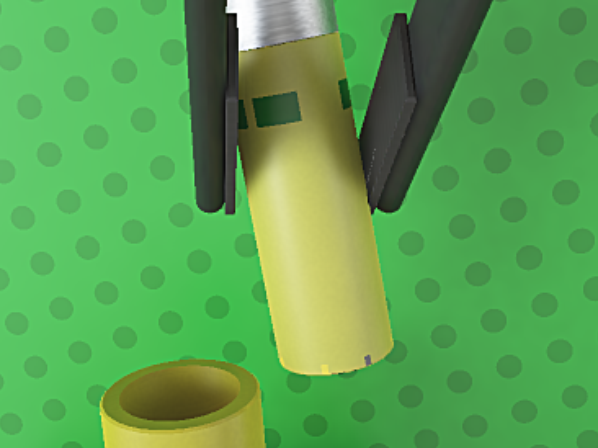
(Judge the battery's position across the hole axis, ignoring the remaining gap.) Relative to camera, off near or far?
Far
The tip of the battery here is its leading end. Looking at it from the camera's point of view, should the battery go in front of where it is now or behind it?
front
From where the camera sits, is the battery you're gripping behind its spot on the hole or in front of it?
Behind
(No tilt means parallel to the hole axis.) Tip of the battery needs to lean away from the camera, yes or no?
Yes
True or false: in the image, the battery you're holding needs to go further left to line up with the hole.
True
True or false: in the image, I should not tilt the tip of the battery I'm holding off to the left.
False
